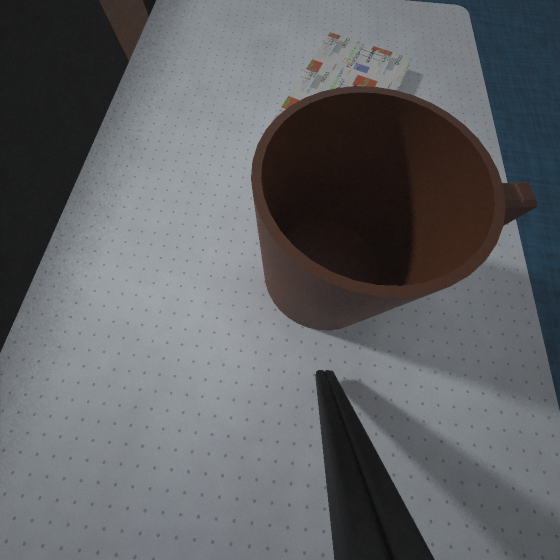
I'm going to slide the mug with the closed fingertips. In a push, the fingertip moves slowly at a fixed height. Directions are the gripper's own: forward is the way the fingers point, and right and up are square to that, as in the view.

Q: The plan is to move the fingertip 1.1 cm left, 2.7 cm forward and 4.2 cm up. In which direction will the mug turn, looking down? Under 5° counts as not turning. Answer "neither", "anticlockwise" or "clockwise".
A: clockwise
